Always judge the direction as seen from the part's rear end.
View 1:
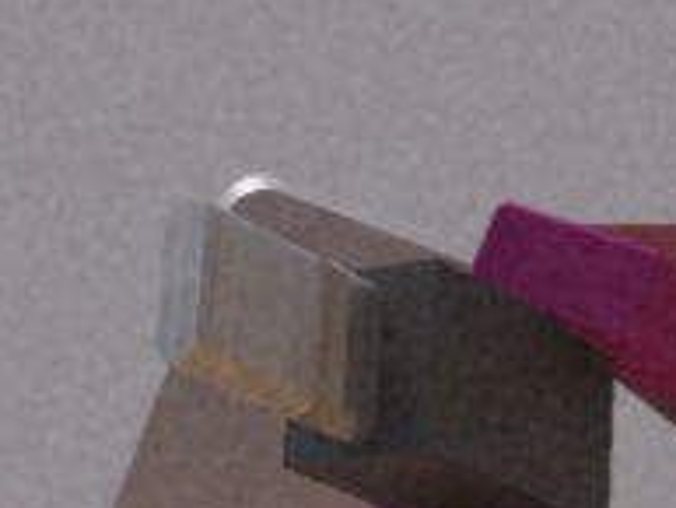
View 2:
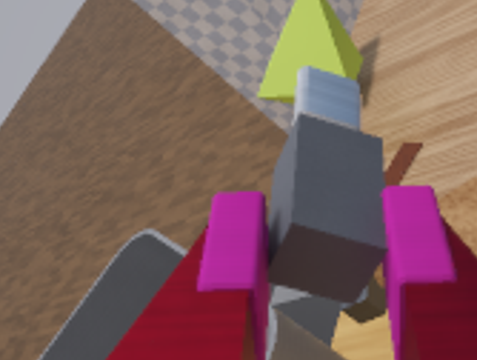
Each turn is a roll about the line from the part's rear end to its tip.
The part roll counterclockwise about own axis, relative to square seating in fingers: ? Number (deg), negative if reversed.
-22.1

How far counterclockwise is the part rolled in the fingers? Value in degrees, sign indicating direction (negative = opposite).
-22.1

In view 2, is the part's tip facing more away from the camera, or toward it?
Away
